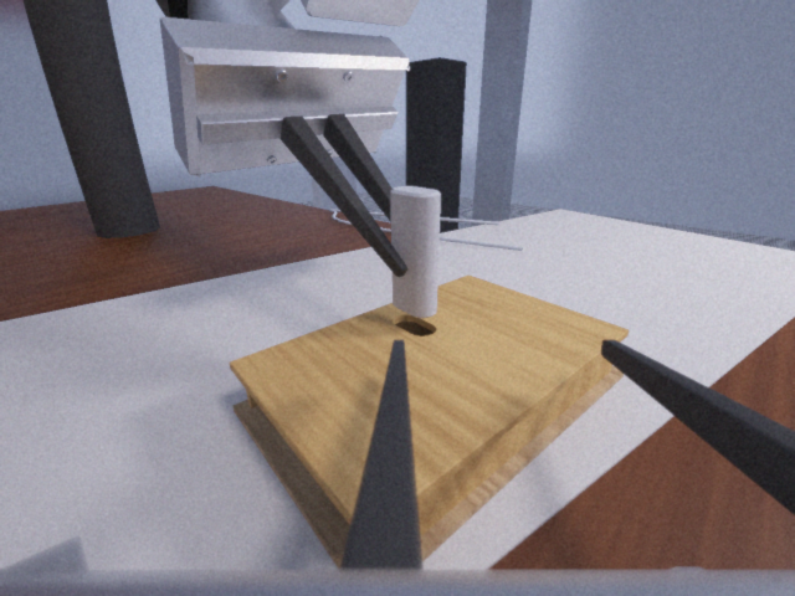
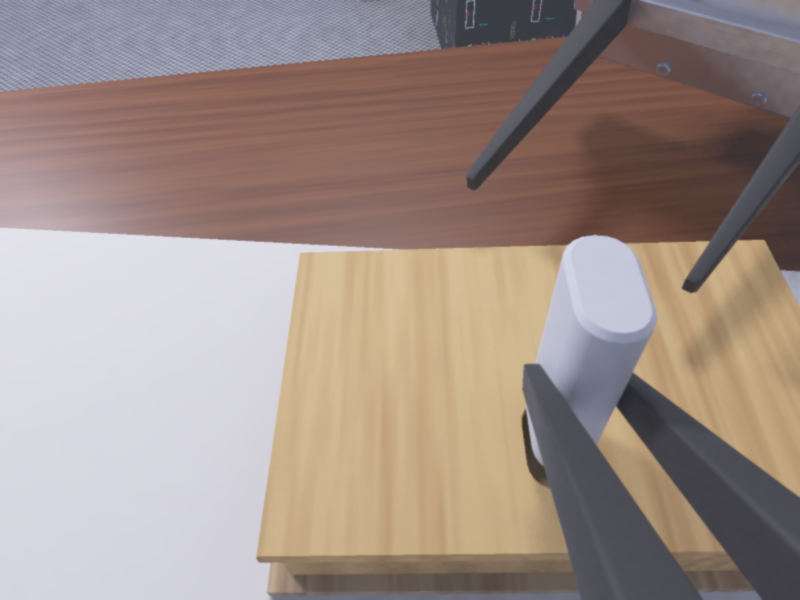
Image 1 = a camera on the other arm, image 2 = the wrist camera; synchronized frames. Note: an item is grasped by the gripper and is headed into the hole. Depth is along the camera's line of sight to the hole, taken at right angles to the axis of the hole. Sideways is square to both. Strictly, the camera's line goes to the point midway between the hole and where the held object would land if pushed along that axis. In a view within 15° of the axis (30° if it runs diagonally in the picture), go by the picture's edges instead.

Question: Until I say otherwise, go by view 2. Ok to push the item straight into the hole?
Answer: Yes. It's lined up and straight, so push it straight in.
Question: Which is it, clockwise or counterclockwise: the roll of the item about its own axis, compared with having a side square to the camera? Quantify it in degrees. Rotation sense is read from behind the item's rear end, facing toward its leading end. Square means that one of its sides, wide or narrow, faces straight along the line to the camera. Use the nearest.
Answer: 26.2° counterclockwise
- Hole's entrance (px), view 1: [414, 324]
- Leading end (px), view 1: [414, 308]
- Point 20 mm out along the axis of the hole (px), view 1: [414, 284]
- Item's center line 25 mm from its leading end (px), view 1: [414, 255]
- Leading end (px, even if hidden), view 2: [556, 428]
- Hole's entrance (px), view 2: [551, 442]
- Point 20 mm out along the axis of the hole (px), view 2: [566, 401]
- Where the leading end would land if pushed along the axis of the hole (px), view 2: [551, 443]
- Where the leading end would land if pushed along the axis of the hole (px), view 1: [414, 324]
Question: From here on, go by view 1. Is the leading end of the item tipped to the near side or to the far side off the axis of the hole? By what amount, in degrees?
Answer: 0.2° to the far side
